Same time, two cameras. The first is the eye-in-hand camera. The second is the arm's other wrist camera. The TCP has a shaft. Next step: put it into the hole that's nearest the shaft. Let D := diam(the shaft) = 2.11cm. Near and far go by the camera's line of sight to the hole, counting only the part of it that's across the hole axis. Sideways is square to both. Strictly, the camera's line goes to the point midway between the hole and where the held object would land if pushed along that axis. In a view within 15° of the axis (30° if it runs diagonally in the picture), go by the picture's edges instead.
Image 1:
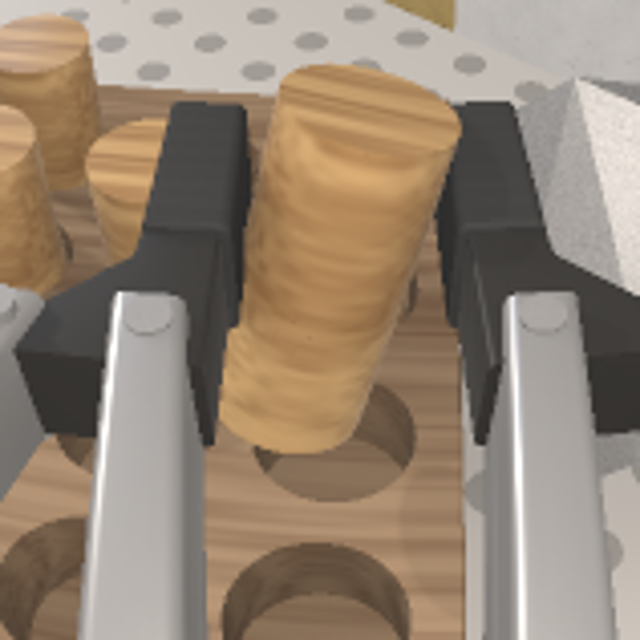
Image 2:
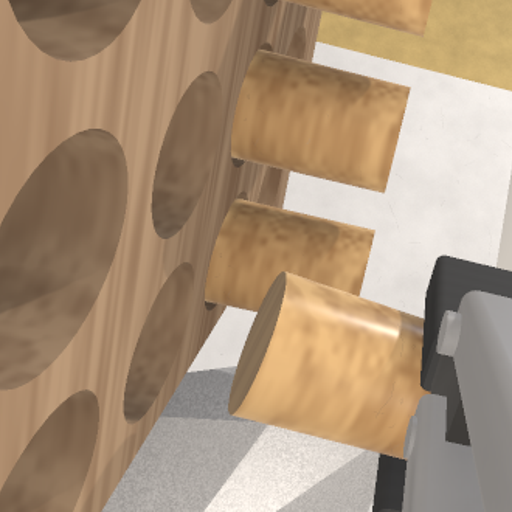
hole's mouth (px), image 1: (334, 435)
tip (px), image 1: (284, 398)
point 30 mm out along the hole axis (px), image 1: (330, 313)
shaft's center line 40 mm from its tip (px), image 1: (354, 163)
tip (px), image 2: (257, 339)
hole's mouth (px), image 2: (162, 339)
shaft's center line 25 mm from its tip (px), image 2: (405, 384)
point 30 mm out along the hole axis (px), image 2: (351, 379)
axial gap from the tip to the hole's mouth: 14.8 mm
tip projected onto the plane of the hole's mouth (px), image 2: (157, 318)
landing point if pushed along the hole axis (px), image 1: (290, 452)
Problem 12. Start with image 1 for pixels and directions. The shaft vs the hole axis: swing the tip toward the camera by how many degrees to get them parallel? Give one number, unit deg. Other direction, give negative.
-9
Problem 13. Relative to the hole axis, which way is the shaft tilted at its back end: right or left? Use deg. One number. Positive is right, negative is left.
15
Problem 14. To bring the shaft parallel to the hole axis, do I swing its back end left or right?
left
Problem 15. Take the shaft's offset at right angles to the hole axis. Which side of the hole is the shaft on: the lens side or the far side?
the lens side
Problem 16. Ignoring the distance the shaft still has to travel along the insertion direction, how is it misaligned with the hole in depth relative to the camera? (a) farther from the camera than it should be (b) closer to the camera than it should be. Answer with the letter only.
b
